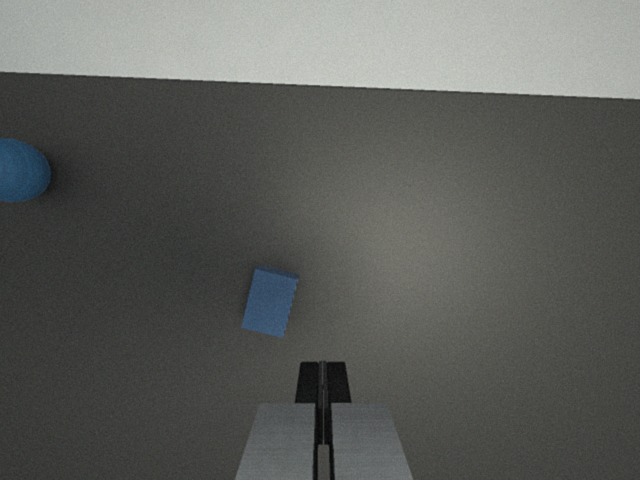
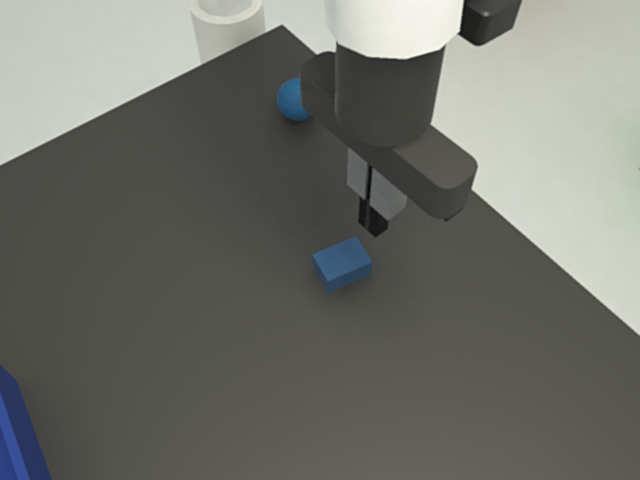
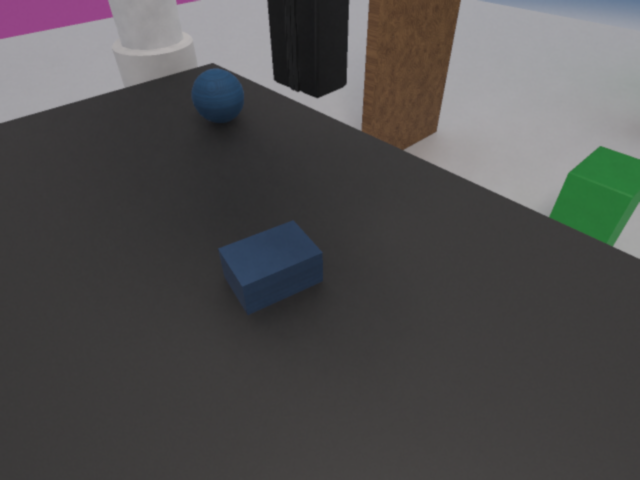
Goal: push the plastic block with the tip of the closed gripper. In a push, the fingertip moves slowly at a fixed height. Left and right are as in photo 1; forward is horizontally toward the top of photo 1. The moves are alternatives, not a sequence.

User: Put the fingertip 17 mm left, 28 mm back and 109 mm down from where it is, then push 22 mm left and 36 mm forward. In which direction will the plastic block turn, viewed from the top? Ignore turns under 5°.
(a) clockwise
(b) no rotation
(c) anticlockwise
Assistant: a

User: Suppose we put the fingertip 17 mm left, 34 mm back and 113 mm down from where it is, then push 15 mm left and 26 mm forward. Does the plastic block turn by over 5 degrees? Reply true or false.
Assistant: true

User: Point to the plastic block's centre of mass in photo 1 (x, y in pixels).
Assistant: (271, 300)

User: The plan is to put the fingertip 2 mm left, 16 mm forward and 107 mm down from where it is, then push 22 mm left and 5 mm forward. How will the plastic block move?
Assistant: It slides, and turns counterclockwise by about 30° (seen from above).

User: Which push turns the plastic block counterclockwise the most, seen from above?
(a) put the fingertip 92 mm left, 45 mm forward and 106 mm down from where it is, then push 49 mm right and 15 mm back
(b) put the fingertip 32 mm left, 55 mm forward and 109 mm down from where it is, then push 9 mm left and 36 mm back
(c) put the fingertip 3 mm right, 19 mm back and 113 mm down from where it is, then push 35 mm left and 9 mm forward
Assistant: (b)

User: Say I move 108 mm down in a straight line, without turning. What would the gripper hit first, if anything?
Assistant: Nothing

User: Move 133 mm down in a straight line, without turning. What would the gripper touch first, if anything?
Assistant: The table
